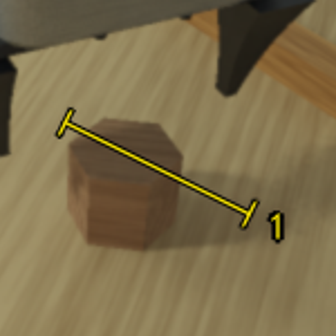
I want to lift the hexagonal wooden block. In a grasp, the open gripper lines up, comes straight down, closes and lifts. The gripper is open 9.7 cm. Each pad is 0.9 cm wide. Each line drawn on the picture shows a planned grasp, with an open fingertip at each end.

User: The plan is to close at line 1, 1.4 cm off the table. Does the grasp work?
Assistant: No.
